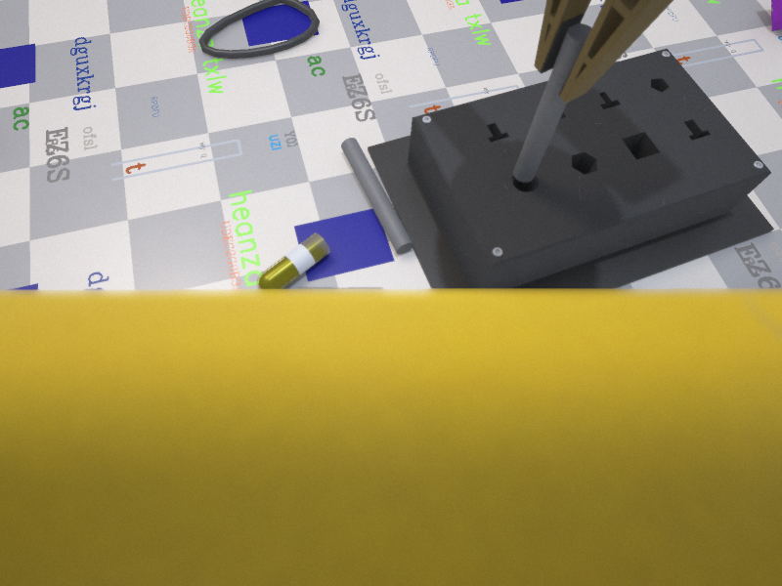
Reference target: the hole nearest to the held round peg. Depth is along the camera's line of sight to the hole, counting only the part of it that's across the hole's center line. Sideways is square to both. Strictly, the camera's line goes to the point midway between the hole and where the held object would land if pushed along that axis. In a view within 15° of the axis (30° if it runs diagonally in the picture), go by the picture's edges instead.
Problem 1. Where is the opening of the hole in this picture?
(525, 181)
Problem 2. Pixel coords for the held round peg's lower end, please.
(523, 173)
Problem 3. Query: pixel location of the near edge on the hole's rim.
(521, 190)
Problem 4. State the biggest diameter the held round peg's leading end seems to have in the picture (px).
21 px
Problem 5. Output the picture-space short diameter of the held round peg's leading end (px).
16 px
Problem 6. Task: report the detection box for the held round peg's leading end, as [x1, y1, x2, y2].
[513, 165, 534, 182]
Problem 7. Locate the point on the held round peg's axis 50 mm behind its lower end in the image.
(558, 90)
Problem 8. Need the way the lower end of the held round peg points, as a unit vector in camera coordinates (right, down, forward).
[-0.04, 0.45, 0.89]
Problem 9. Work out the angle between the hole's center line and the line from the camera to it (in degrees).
40°
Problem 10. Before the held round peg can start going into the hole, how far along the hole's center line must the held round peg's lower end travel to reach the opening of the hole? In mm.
4 mm
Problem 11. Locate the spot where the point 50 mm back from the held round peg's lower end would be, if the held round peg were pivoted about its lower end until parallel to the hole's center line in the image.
(557, 92)
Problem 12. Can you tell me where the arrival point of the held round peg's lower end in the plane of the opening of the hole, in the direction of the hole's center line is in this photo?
(521, 178)
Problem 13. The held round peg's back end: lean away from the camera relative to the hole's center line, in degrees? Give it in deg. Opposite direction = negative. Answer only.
+1
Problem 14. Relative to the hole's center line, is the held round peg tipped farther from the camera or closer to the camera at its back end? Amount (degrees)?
farther, 1°
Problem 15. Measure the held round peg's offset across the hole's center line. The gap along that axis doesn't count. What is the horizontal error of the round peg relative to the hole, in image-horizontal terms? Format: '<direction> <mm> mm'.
left 2 mm
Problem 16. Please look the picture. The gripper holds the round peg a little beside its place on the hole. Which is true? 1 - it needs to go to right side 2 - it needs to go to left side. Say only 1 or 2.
1
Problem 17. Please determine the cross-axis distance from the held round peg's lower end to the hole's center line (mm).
2 mm
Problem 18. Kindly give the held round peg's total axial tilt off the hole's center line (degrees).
1°
